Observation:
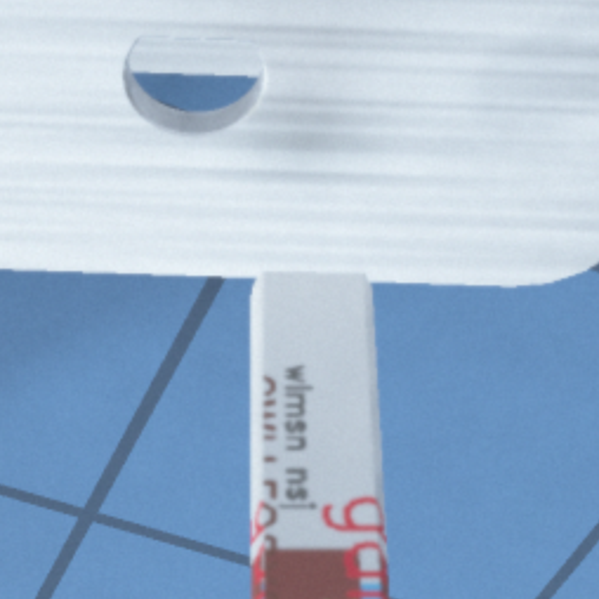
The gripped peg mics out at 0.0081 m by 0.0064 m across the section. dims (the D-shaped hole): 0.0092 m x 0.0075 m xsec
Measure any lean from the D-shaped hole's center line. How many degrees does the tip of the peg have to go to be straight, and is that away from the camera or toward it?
5°, away from the camera

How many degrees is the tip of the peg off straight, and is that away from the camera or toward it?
5°, toward the camera

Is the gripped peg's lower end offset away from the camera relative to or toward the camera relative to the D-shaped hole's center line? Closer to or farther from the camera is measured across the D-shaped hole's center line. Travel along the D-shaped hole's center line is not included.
away

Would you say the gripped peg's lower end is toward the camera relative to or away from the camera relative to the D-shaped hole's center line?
away

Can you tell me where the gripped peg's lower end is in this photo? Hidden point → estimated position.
(311, 293)

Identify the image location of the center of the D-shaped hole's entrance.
(195, 78)

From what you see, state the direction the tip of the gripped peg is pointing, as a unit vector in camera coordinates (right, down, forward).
[0.01, -0.76, 0.65]

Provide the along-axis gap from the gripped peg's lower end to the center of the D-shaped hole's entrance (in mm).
9.6 mm

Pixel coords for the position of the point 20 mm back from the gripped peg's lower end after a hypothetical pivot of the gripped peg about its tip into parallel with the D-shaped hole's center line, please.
(320, 511)

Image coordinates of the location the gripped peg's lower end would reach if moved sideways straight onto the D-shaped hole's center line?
(191, 163)

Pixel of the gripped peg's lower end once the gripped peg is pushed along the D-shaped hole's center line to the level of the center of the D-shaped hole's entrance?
(308, 206)
